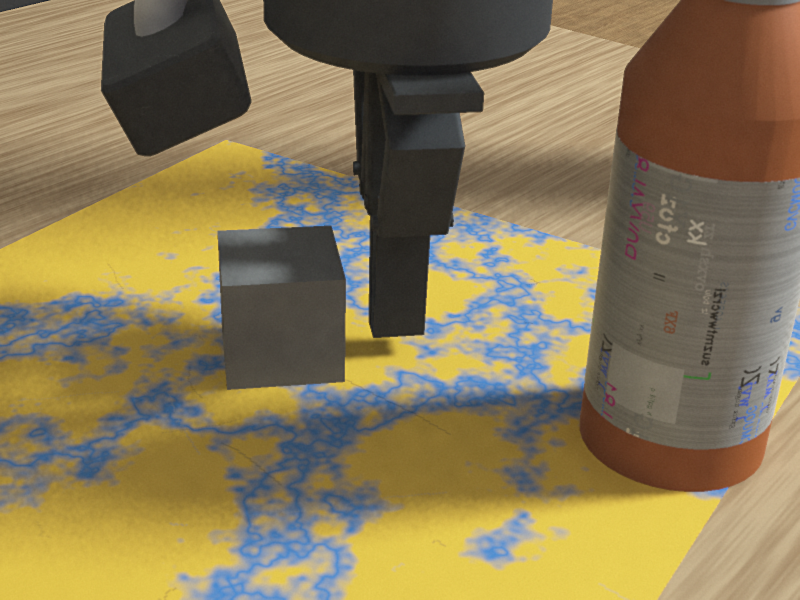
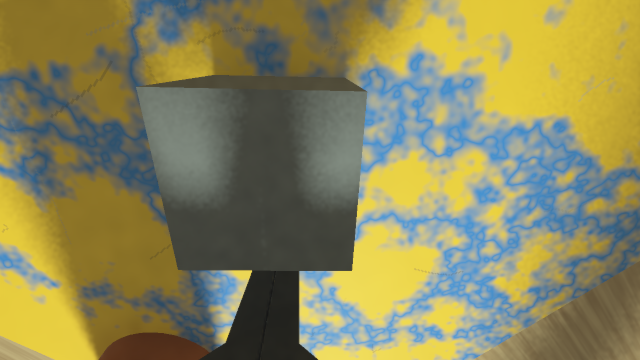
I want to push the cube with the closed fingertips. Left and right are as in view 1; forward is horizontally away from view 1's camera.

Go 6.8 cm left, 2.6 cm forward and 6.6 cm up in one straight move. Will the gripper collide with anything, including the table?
Yes.
